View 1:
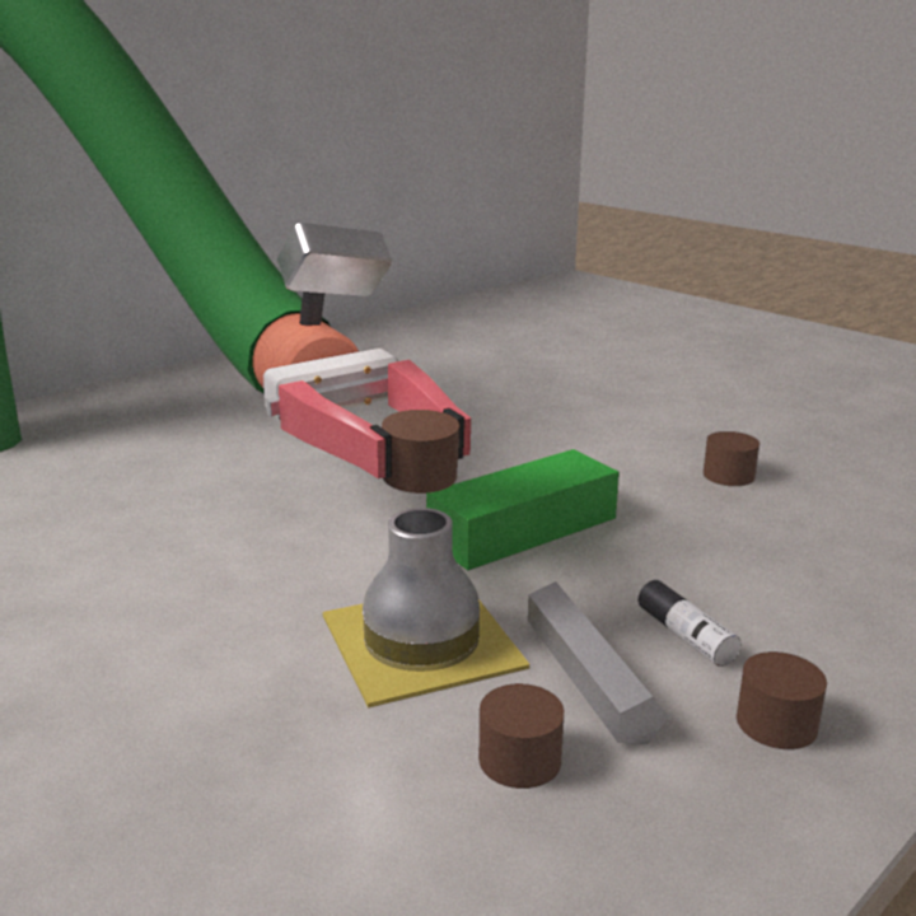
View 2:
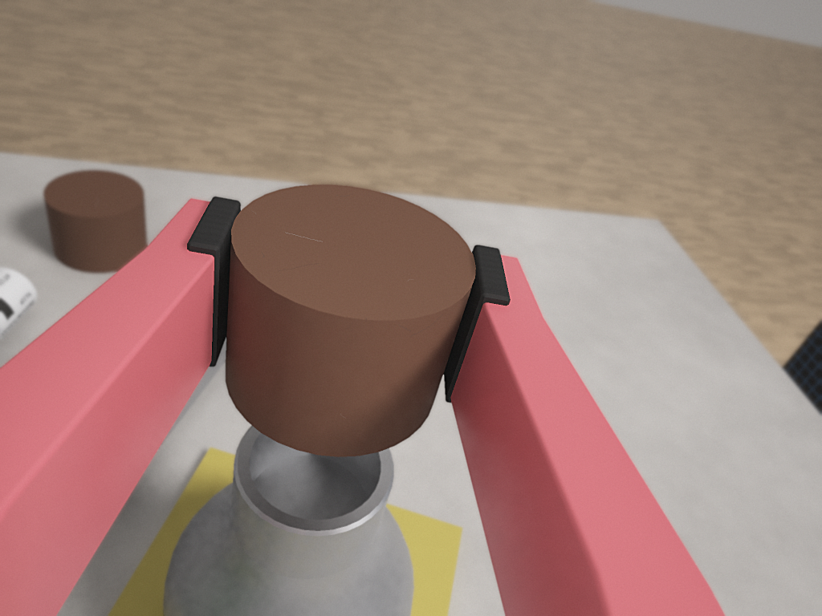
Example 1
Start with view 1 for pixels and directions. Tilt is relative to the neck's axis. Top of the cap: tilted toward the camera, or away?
Toward
